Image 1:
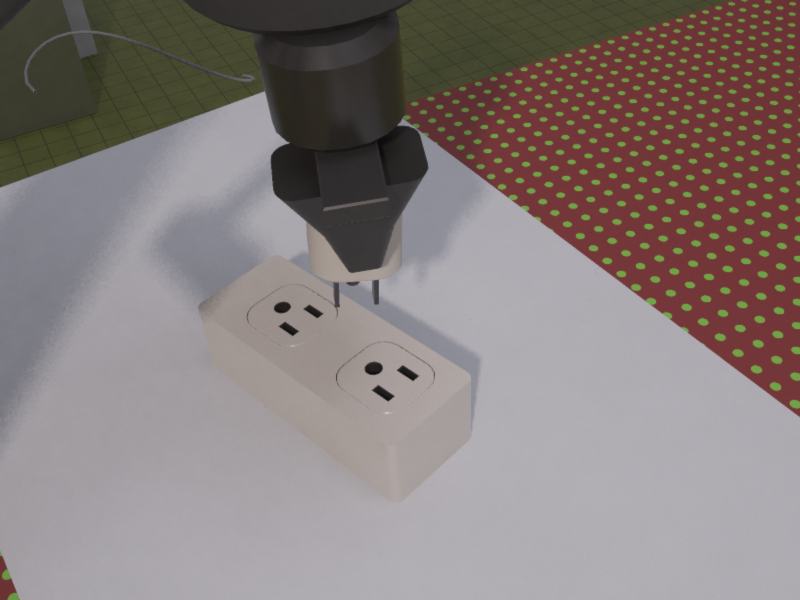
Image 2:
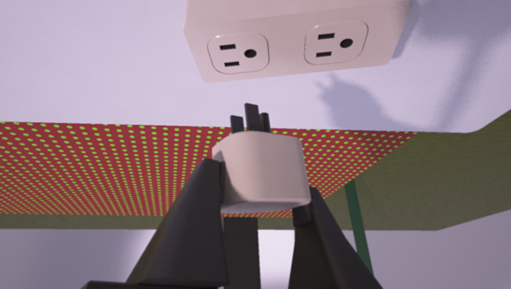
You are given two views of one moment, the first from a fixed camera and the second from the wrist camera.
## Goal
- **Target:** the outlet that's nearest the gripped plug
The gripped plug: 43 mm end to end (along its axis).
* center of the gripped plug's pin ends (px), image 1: x=354, y=292
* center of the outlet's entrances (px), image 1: x=385, y=376
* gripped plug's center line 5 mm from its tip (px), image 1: x=354, y=279
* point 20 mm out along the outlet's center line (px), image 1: x=381, y=336
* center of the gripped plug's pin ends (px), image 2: x=253, y=112
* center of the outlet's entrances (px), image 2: x=239, y=54
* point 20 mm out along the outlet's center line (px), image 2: x=240, y=84
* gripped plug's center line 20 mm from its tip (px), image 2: x=257, y=153
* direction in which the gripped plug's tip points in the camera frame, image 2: [-0.11, -0.94, 0.33]
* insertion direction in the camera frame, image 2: [-0.05, -0.89, 0.46]
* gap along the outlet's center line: 39.9 mm
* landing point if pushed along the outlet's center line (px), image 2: x=249, y=47
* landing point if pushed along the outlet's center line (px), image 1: x=364, y=375
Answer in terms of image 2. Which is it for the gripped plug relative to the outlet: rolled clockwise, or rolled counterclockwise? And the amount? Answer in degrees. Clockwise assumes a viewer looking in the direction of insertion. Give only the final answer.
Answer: clockwise, 38°
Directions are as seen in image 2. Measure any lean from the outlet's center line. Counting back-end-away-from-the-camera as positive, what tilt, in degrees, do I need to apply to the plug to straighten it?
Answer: -8 degrees
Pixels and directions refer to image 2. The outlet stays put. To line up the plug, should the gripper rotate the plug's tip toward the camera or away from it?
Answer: Rotate the tip 8° away from the camera.
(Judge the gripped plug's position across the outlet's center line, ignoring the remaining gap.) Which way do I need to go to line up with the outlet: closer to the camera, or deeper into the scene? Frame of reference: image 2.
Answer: Deeper into the scene.
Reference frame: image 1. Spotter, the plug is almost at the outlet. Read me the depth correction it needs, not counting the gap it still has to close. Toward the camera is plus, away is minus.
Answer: +1.5 mm
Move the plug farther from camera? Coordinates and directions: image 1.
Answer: No
